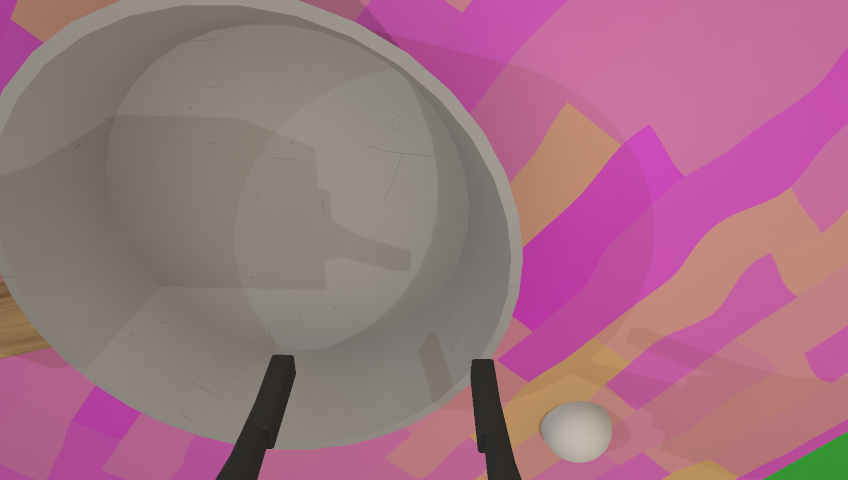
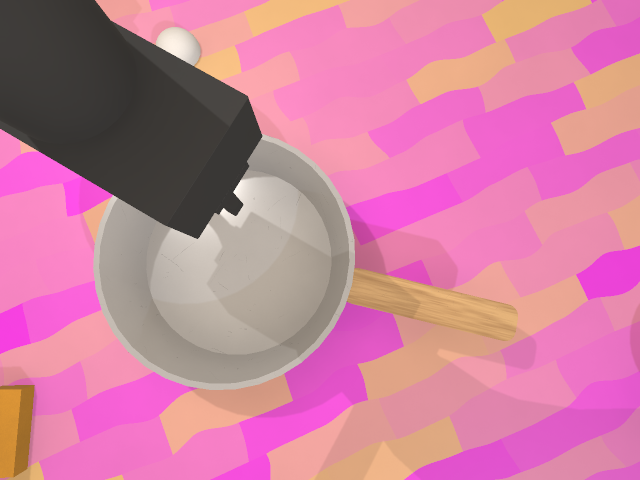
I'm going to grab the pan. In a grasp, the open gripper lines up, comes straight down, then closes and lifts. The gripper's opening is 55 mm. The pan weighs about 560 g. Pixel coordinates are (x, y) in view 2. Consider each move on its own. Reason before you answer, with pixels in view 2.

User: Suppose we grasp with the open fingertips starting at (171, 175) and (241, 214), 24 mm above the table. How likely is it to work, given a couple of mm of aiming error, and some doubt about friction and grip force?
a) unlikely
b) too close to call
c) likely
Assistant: Way in: a finger hits the pan at (156, 157).
Answer: a

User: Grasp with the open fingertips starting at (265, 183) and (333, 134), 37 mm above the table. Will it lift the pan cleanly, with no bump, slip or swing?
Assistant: Way in: clear.
The fingers overlap it by 8 mm from their tips.
Width at the pads: 7 mm
Once gripped, the pads press on it about 20° from head-on.
Weight: about 560 g
Center of mass: (244, 260), 74 mm horizontally from the middle of where it's gripped
That's more twist than the pads can resist.
Answer: No
